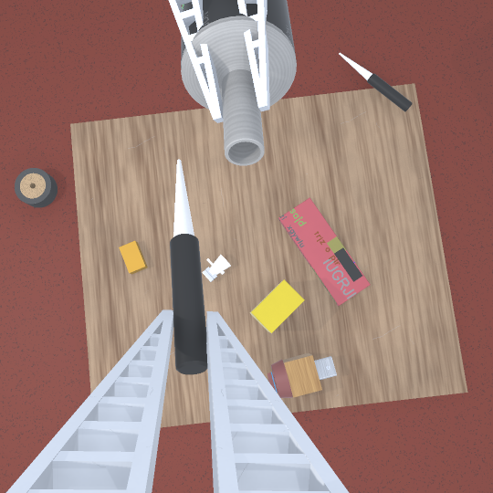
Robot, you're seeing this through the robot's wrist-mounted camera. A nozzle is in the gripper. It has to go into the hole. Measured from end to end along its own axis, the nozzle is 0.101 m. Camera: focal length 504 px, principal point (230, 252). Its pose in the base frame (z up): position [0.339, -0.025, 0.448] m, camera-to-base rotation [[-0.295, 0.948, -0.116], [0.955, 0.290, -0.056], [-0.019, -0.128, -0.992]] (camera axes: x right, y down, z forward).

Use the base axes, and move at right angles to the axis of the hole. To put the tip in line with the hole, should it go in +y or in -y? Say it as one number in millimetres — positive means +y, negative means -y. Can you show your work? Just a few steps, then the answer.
Move right ≈ 30.2 mm, along [-0.32, 0.95, -0.05]
Move away from the camera ≈ -4.1 mm, along [0.39, 0.09, -0.92]
y: 30.2 × 0.95 + -4.1 × 0.09 = 28.3 mm
Answer: 28.3
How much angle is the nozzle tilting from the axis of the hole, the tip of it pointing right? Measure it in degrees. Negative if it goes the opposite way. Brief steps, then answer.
Tip at (179, 160)
50 mm back along its center line: (184, 250)
If it were straight, that would be at (177, 253)
The difference has a component of 7.9 px right
At about 2.44 px/mm, that's 7.9 / 2.44 = 3.2 mm
Its back end leans asin(3.2 / 50) = 4° that way, so its tip points left
Answer: -4
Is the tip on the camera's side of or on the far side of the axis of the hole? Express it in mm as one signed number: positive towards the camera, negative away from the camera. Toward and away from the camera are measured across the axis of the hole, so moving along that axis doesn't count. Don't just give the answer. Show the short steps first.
Tip at (179, 160), hole at (244, 153)
Gap along the axis ≈ 0.2 mm
Pushed straight in, it lands at (179, 160)
Its miss has a component of 6.0 px away from the camera
Scale that way ≈ 1.47 px/mm
Offset = 6.0 / 1.47 = 4.1 mm
Answer: -4.1
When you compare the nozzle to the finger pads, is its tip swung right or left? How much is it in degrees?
6° left
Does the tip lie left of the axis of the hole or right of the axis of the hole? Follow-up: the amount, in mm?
30.2 mm left
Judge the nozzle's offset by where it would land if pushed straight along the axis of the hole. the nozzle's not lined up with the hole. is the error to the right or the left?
to the left
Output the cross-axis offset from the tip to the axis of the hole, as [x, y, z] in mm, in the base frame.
[-11.4, 28.2, 2.3]
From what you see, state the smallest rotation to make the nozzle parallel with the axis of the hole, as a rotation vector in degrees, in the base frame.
[1, 2, -3]
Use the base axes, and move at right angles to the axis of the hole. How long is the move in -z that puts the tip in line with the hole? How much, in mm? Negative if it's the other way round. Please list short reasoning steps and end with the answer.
Move right ≈ 30.2 mm, along [-0.32, 0.95, -0.05]
Move away from the camera ≈ -4.1 mm, along [0.39, 0.09, -0.92]
z: 30.2 × -0.05 + -4.1 × -0.92 = 2.3 mm
Answer: -2.3
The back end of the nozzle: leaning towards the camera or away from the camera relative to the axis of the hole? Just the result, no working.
Towards
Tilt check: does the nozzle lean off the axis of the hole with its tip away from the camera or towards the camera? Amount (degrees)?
2° away
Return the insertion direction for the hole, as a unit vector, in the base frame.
[-0.86, -0.31, -0.40]
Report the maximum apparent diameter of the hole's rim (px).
32
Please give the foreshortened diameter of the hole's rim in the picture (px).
22
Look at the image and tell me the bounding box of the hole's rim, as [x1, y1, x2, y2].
[228, 141, 260, 163]
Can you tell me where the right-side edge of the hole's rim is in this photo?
(260, 152)
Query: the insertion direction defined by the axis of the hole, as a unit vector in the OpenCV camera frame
[-0.04, -0.86, 0.51]
